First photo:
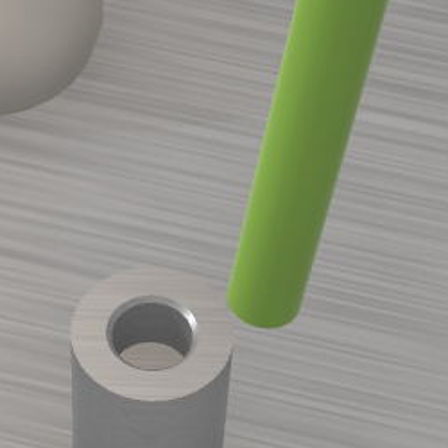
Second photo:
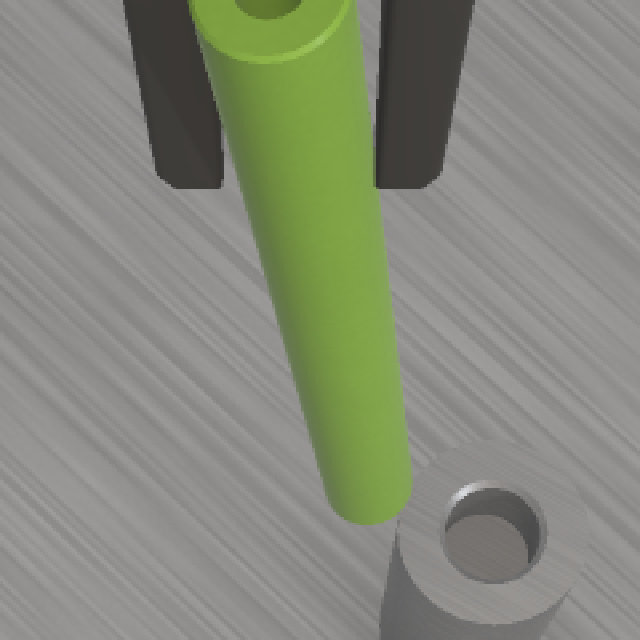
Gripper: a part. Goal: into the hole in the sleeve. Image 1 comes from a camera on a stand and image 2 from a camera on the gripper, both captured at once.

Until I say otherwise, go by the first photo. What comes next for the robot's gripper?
Swing the part's top 5° left and 3° closer to the camera, pivoting on its tip. Shift the part 15.9 mm left and 4.6 mm closer to the camera. Then push it straight in.
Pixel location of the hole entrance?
(152, 332)
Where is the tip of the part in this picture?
(264, 298)
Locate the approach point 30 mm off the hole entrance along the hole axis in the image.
(157, 203)
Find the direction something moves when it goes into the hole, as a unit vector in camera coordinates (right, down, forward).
[-0.01, 0.52, 0.85]
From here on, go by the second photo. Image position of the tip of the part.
(368, 482)
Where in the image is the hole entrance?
(493, 531)
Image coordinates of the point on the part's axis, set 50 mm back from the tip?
(331, 297)
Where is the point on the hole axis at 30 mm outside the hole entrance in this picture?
(526, 443)
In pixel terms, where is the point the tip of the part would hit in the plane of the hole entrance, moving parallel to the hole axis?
(367, 493)
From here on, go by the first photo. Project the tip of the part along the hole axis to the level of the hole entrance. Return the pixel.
(262, 315)
